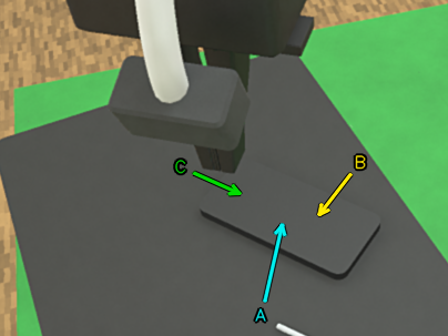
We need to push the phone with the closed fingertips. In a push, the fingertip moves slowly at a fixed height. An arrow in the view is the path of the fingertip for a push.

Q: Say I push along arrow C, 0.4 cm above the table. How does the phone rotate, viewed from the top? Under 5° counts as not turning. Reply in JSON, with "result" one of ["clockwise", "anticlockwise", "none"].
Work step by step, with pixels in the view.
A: The push goes from [194, 173] to [239, 193].
In the view, it goes mostly right.
The center of mass is at [288, 215].
The push's line passes through the center of mass.
Pushing right, through the center of mass, slides it with almost no turn.
Answer: {"result": "none"}
